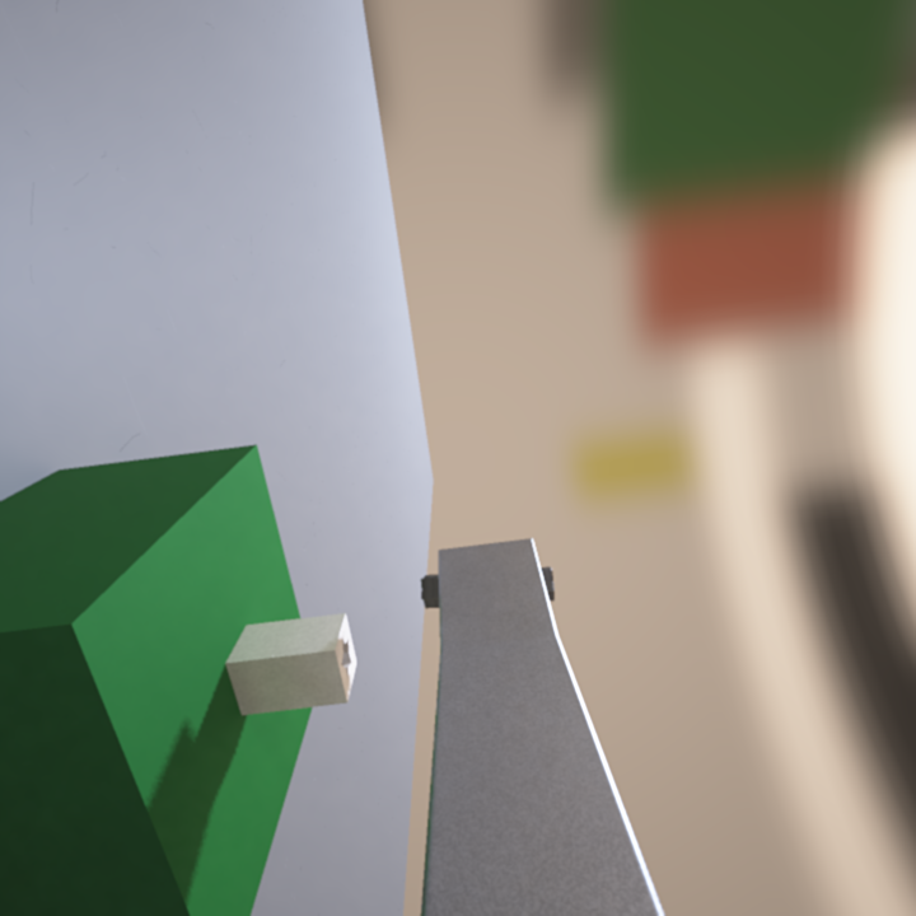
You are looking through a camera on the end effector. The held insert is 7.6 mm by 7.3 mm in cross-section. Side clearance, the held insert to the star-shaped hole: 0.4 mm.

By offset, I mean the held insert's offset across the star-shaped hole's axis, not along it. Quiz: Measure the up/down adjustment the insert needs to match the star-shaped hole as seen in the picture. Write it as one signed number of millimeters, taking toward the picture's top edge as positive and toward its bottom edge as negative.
-11.9 mm
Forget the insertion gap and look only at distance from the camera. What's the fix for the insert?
Move it toward the camera.
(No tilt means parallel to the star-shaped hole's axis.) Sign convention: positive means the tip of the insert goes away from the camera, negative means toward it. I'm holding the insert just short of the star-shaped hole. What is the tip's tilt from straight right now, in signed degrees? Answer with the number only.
5
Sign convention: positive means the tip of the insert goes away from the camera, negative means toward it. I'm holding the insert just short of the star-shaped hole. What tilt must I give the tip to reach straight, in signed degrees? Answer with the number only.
-5
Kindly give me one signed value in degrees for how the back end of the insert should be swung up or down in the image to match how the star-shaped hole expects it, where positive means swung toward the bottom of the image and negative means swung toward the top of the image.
-3°
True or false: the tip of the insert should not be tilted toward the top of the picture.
True
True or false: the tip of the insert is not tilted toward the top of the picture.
False
